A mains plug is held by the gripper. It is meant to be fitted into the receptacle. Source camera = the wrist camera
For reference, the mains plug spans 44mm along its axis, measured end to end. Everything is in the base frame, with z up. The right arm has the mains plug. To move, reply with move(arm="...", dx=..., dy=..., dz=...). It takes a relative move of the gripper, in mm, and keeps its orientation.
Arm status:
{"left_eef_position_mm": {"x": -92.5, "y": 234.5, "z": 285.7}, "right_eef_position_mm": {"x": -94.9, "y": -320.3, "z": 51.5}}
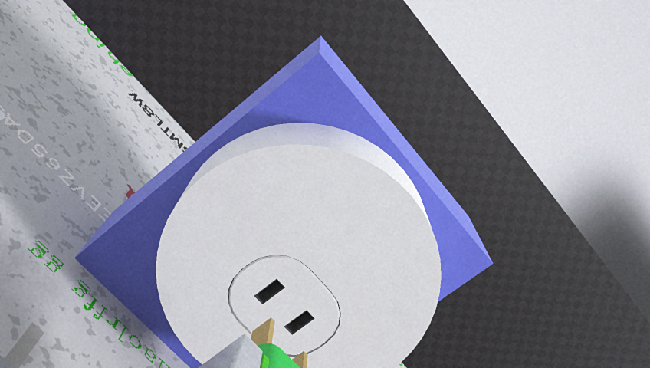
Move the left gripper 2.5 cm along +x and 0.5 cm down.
move(arm="left", dx=25.0, dy=0.0, dz=-5.0)
